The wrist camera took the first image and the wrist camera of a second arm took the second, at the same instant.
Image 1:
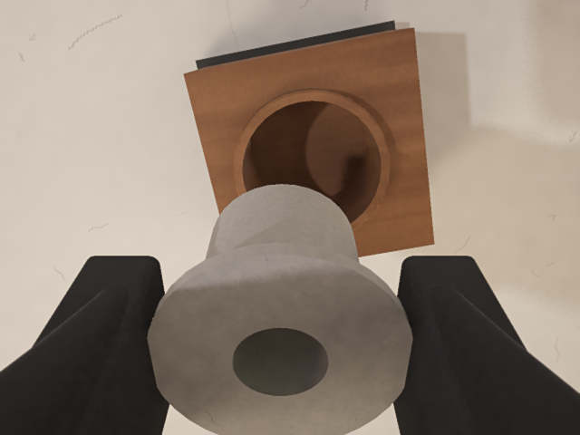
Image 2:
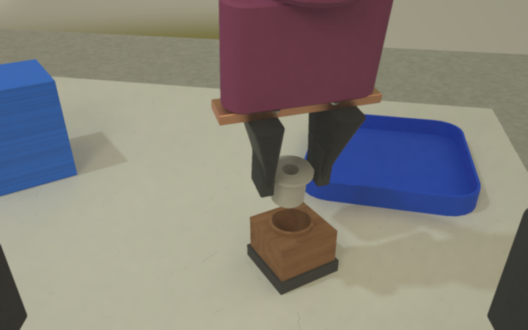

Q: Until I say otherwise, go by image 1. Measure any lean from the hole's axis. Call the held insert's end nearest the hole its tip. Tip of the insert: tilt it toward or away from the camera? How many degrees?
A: Away, 10°
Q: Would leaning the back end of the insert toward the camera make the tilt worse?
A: No
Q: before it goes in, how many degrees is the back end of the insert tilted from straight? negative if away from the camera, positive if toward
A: -10°
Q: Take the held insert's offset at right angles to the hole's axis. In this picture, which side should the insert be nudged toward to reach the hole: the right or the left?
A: It should be nudged toward the right.
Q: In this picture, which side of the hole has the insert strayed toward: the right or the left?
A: It has strayed toward the left.
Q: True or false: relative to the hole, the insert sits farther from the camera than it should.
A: True
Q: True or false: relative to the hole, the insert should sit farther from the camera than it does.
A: False
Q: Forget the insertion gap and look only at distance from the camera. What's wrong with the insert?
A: Too far from the camera.
